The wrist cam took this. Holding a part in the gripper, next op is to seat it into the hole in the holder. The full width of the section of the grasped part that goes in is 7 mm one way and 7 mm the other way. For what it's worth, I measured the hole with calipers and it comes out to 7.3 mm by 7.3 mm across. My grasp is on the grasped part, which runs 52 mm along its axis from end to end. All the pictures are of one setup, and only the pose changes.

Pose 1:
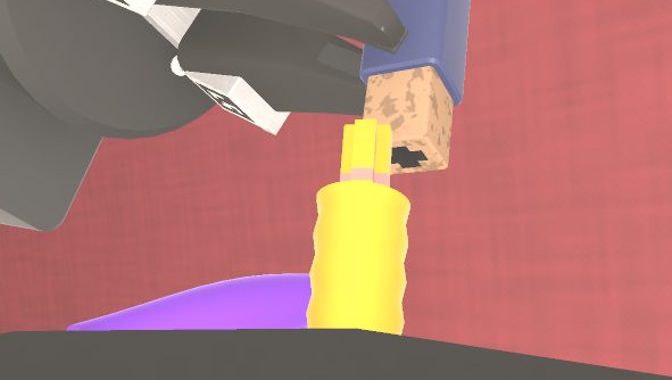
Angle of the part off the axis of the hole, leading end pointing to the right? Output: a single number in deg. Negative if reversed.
-3
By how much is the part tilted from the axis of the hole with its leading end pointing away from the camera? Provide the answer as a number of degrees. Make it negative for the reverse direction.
-5
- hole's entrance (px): (404, 157)
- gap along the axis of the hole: 1.3 mm

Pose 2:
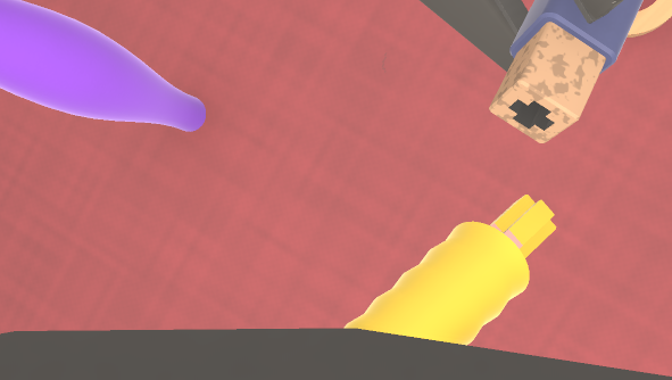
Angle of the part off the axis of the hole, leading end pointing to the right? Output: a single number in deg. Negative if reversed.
19
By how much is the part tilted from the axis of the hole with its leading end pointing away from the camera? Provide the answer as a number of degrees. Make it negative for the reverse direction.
7
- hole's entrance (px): (531, 115)
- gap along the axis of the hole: 16.6 mm

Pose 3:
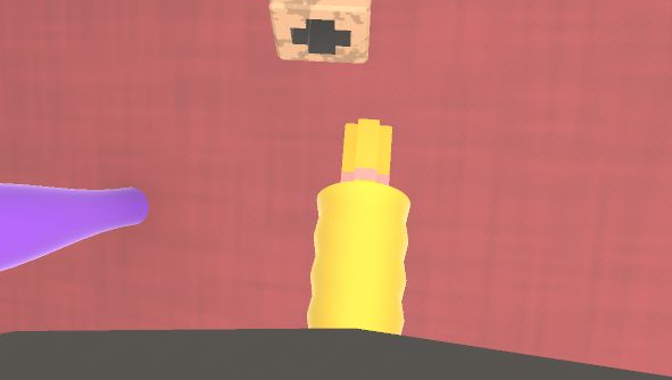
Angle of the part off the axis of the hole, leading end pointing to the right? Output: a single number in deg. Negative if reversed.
1
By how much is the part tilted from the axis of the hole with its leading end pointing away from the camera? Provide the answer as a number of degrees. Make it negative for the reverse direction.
-1
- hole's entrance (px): (321, 37)
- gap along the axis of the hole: 1.8 mm

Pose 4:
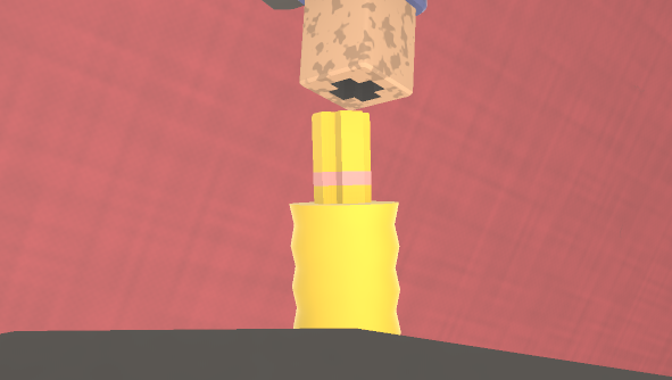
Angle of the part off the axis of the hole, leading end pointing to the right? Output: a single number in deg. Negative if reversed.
-5
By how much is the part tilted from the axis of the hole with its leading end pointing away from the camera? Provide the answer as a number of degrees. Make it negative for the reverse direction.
-16
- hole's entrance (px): (356, 90)
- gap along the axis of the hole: 4.8 mm

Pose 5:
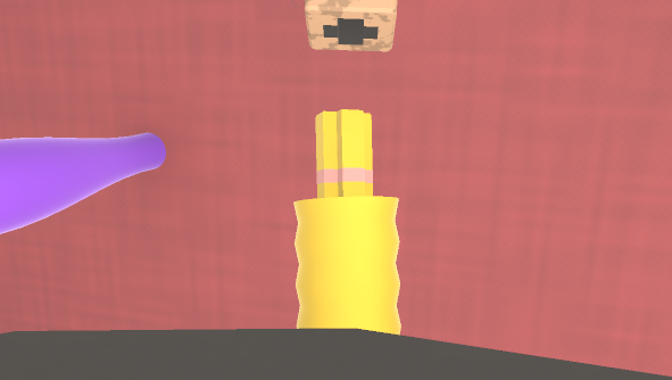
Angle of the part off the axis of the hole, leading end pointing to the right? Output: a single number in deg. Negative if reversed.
-4
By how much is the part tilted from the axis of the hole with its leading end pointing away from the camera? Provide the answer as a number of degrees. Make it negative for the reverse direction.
-10
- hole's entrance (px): (350, 32)
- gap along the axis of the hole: 10.2 mm

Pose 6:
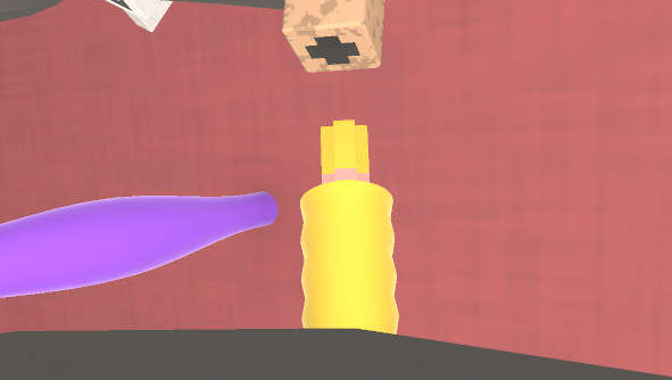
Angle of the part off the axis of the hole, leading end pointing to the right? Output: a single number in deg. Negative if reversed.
-6
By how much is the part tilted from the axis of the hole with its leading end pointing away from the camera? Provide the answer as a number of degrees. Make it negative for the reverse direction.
2
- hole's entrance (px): (332, 50)
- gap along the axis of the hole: 7.9 mm

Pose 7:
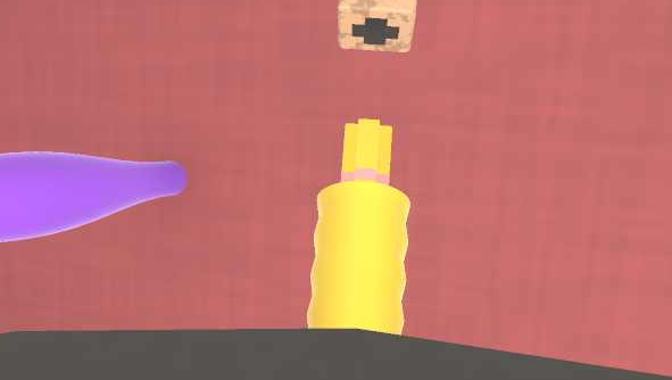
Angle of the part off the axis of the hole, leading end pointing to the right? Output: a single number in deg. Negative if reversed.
0
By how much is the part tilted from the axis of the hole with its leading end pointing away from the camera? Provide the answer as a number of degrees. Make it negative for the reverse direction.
0
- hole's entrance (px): (375, 31)
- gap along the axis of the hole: 16.4 mm

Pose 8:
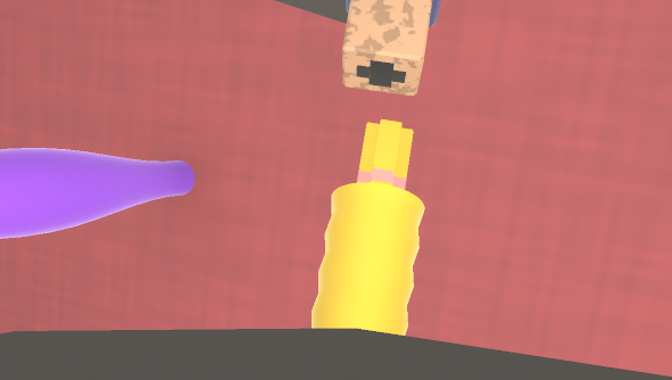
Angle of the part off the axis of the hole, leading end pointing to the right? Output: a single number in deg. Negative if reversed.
0
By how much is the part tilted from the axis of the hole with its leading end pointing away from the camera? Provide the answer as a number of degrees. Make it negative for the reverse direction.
0
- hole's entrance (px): (380, 74)
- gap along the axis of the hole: 7.5 mm
